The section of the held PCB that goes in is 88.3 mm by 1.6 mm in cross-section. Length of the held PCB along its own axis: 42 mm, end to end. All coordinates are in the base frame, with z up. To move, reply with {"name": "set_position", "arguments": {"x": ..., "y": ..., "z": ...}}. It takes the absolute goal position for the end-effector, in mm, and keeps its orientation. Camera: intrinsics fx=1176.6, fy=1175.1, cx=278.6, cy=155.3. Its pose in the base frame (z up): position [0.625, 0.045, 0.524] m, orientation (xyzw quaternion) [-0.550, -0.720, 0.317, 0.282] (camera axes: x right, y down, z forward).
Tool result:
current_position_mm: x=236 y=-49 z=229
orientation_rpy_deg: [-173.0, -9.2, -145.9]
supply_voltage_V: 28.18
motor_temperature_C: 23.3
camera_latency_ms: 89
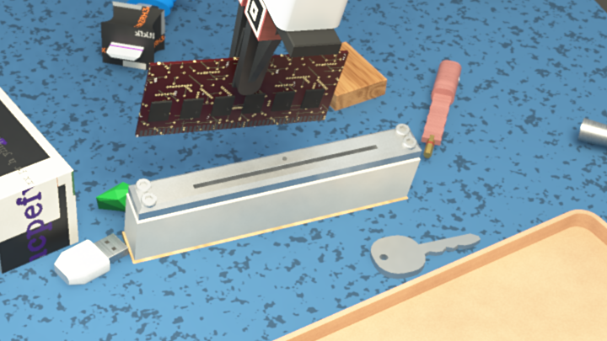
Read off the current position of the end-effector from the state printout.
x=236 y=-49 z=229

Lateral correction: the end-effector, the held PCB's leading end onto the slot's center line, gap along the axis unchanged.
{"name": "set_position", "arguments": {"x": 235, "y": -22, "z": 226}}
